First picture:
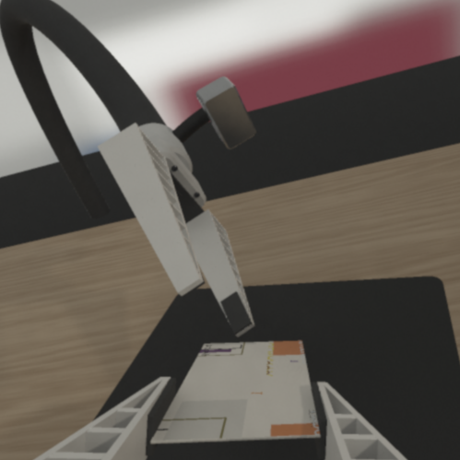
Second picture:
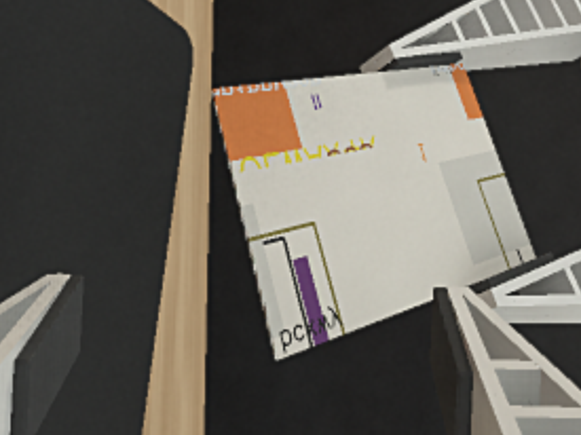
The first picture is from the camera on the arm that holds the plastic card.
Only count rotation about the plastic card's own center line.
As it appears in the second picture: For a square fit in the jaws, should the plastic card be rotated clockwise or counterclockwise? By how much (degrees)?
counterclockwise, 4.1°
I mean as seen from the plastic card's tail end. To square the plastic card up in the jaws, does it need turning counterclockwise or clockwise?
clockwise
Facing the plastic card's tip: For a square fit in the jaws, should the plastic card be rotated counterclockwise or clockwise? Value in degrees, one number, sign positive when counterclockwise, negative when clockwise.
4.1
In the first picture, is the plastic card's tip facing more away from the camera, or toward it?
away
